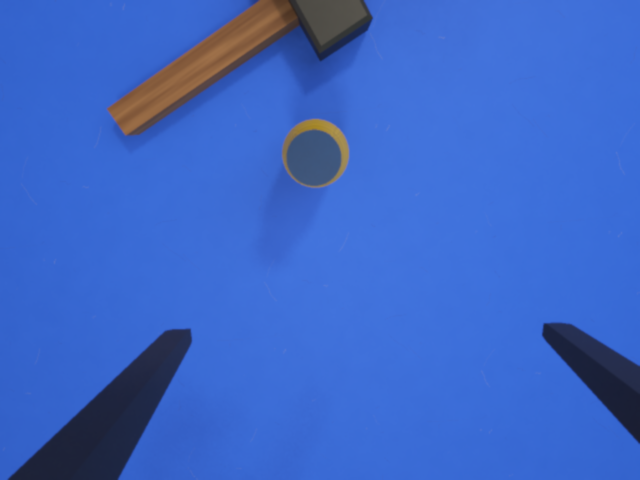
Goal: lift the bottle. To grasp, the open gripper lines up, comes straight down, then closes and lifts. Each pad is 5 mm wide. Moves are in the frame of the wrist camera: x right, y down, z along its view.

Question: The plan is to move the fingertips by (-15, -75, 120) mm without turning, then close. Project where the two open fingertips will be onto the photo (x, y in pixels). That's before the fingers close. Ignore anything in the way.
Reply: (231, 154) and (399, 150)

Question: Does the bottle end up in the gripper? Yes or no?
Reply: Yes

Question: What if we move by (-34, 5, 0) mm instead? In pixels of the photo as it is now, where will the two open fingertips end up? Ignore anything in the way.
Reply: (67, 352) and (416, 347)

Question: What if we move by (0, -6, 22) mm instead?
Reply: (212, 302) and (506, 297)

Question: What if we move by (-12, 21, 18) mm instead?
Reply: (170, 388) and (472, 384)

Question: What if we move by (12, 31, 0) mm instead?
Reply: (235, 448) and (587, 444)

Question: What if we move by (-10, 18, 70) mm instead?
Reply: (218, 337) and (432, 334)

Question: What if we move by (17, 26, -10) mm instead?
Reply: (247, 449) and (636, 444)
